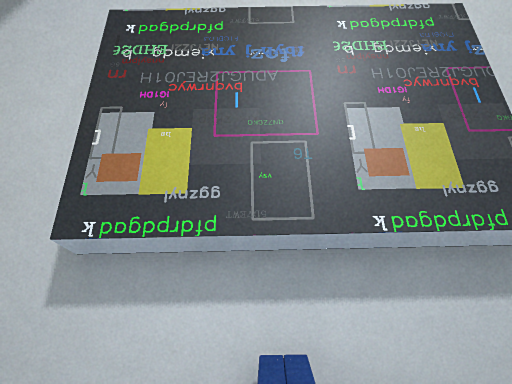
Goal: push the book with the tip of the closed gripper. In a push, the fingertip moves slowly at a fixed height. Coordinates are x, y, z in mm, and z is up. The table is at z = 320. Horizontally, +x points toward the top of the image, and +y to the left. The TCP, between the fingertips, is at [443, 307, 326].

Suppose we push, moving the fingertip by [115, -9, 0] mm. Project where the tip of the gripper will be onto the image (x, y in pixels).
[291, 132]

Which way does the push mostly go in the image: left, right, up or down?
up

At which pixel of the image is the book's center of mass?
[292, 113]

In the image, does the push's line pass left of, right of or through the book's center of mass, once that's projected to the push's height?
Through it

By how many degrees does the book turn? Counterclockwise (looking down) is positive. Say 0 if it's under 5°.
0

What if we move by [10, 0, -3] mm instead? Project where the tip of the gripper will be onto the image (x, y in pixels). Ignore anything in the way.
[281, 340]

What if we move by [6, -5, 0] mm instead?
[294, 351]
